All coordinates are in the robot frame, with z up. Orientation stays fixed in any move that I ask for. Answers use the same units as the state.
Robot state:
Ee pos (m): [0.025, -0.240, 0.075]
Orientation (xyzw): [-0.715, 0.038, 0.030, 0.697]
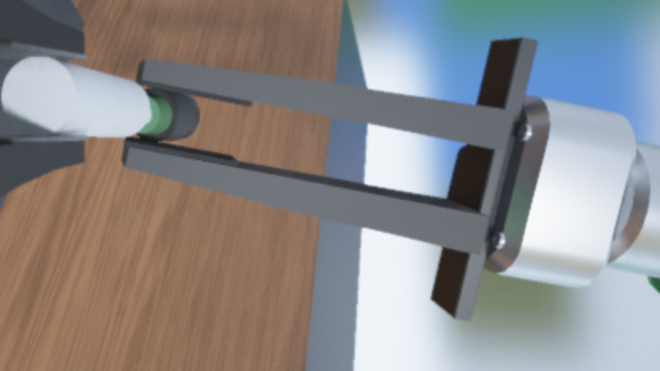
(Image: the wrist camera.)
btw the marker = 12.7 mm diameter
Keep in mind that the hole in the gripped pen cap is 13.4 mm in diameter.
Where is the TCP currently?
[0.025, -0.240, 0.075]

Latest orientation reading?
[-0.715, 0.038, 0.030, 0.697]

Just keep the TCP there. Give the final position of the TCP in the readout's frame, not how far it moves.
[0.025, -0.240, 0.075]
